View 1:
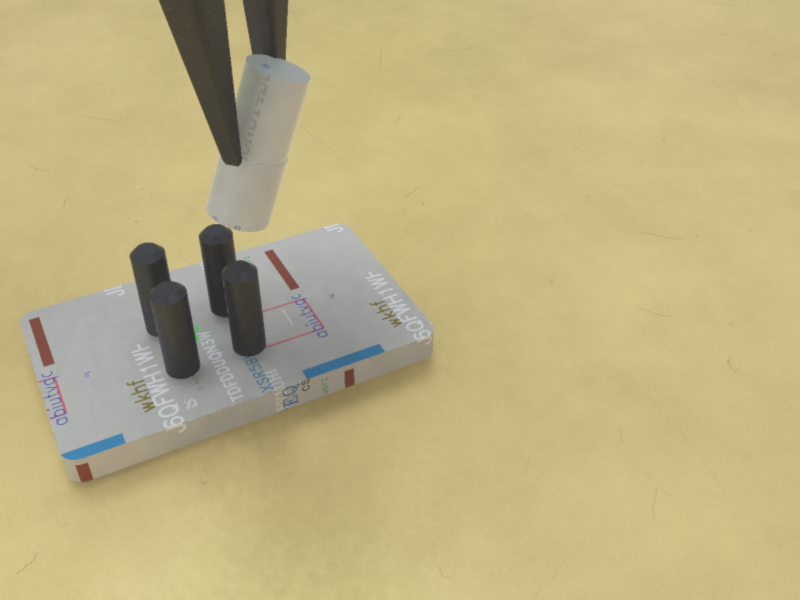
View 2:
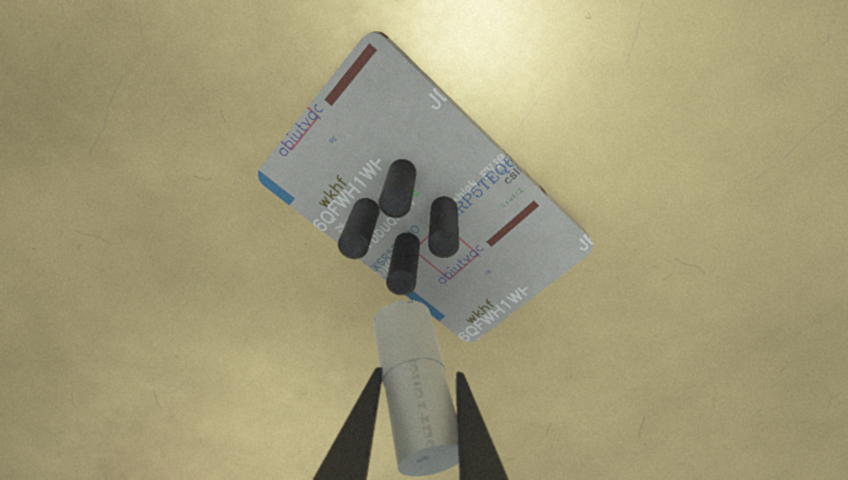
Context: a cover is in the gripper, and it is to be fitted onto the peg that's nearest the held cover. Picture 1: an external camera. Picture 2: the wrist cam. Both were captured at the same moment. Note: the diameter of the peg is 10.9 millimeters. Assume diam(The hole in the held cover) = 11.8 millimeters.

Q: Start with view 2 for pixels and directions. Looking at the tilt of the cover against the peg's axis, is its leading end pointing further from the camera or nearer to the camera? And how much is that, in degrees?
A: nearer, 13°

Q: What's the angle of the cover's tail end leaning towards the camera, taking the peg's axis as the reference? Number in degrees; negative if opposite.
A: -13

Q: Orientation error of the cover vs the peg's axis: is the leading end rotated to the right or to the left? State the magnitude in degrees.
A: left, 16°

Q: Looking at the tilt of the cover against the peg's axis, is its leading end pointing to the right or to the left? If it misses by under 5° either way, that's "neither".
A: left
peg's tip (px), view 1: (238, 266)
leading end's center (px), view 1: (237, 215)
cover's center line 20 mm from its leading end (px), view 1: (254, 154)
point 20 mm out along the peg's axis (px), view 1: (231, 211)
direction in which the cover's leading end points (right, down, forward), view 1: [-0.33, 0.82, 0.47]
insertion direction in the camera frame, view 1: [-0.01, 0.78, 0.63]
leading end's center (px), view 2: (401, 318)
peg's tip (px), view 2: (400, 286)
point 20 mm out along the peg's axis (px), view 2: (395, 321)
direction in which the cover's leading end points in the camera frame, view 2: [-0.21, -0.67, 0.71]
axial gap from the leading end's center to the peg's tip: 17.6 mm
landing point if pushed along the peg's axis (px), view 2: (405, 288)
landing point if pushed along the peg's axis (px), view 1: (243, 263)

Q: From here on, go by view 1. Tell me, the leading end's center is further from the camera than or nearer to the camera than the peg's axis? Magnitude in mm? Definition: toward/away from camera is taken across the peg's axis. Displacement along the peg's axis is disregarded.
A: further, 1.2 mm
